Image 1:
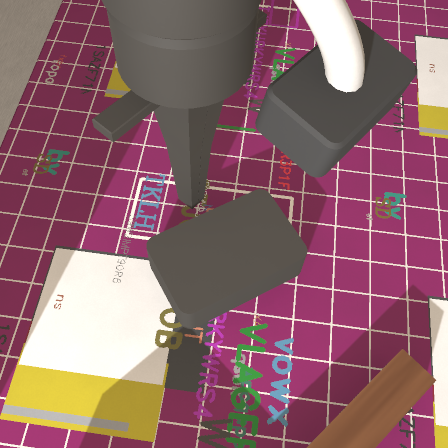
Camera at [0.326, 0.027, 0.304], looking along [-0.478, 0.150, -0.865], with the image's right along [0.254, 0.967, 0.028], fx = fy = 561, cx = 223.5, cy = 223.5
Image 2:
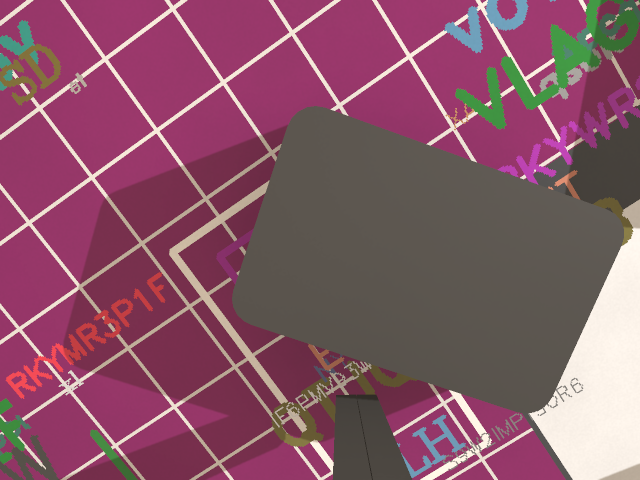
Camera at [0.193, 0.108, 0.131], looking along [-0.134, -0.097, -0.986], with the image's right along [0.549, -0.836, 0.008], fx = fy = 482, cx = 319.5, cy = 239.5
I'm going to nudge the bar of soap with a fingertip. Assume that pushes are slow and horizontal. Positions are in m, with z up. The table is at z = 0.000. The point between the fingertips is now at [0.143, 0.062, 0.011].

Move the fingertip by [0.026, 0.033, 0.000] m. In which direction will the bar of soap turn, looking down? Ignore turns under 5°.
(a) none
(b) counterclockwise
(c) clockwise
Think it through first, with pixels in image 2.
The push goes from [355, 411] to [307, 267].
In image 2, it goes mostly up.
The center of mass is at [415, 257].
The push's line passes left of the center of mass.
Pushing up, left of the center of mass, turns it clockwise.
Answer: c

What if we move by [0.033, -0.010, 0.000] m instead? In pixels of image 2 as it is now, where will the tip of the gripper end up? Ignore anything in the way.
[457, 333]

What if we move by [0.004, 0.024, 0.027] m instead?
[280, 405]

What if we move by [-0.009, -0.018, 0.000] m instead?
[392, 468]

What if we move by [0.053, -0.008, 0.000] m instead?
[495, 266]

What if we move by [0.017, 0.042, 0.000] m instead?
[257, 276]
